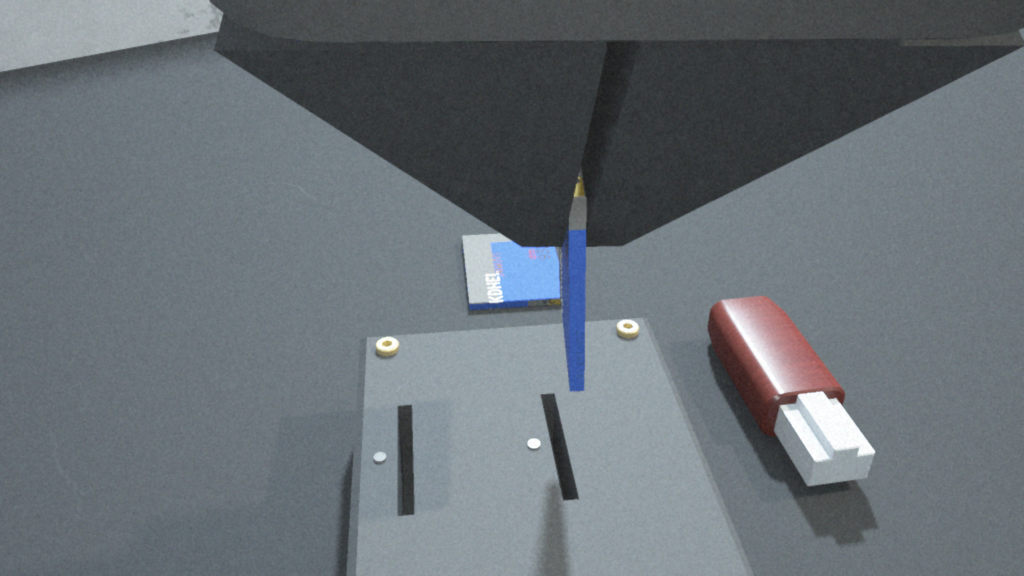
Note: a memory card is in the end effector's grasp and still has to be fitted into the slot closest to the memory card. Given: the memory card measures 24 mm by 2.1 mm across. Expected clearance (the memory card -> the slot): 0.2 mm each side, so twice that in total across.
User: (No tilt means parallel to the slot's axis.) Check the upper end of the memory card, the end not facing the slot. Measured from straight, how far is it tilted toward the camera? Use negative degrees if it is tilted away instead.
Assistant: 2.4°
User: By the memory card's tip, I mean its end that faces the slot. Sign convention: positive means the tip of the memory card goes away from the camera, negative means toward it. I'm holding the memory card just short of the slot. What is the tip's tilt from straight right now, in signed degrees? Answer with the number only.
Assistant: 2.4
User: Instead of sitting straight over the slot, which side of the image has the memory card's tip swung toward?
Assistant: Right
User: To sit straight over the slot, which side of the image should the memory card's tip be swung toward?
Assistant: Left
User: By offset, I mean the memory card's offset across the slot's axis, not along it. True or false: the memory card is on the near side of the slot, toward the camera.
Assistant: False
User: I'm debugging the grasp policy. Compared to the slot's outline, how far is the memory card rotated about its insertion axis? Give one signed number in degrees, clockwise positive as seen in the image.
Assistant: 5.7°
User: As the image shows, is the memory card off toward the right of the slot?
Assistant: Yes
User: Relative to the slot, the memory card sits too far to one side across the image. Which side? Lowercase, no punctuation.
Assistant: right
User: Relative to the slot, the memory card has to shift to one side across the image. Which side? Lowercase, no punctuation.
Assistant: left
